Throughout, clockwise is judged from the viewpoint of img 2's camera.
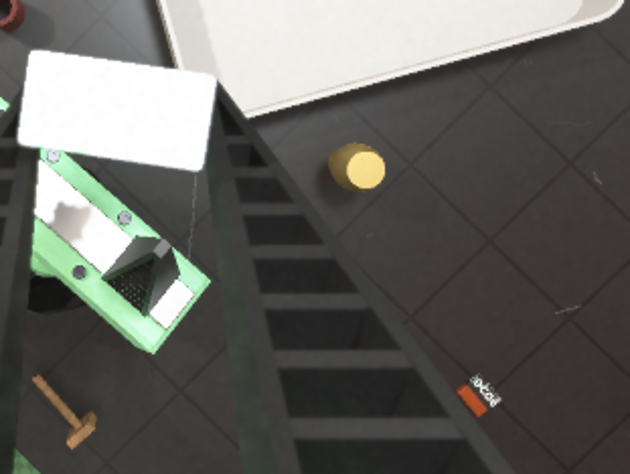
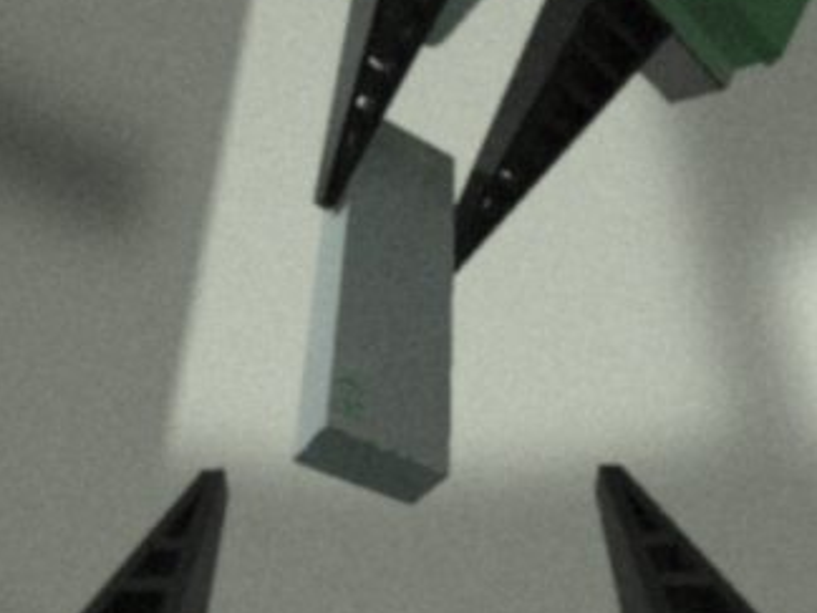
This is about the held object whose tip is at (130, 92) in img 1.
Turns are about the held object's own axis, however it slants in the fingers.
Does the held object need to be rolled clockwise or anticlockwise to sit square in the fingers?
Clockwise
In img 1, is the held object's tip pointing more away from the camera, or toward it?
Away
